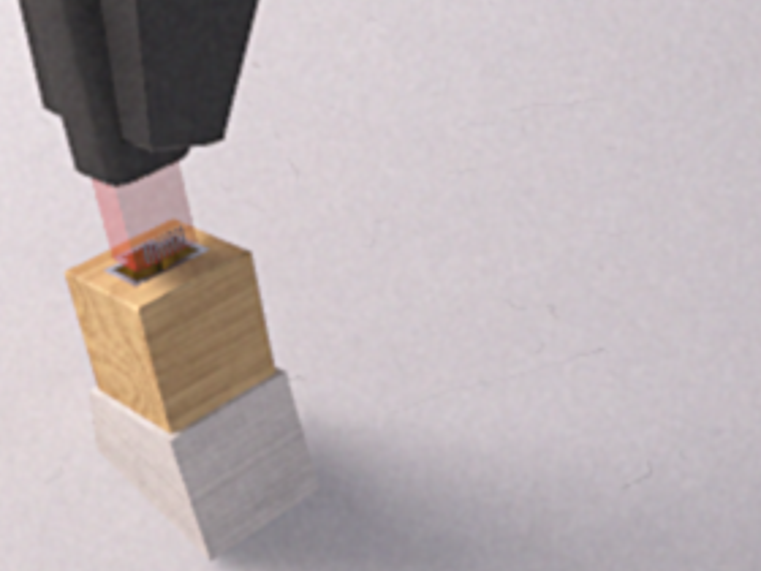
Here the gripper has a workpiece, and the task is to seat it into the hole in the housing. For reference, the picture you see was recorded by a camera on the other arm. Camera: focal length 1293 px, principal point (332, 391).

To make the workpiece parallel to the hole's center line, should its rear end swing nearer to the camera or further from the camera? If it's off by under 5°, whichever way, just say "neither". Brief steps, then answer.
If it were straight, the workpiece would be seen about 64° from end-on
It's seen about 64° from end-on
Its rear end leans 64 - 64 = 0°
Answer: neither

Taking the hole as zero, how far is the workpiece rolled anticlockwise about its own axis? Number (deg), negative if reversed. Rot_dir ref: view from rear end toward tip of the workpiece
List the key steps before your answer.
Across its tip, its midline runs from (125, 267) to (185, 236)
Matched to the hole, that would run from (125, 267) to (185, 236)
So it's rolled about 0°
Answer: 0
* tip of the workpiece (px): (155, 251)
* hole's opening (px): (156, 260)
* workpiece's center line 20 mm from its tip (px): (125, 131)
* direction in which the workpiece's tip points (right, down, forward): [0.15, 0.82, 0.55]
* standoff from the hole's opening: 1.5 mm
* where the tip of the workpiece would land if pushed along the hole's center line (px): (157, 260)
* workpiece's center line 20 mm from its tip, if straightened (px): (126, 131)
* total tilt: 0°
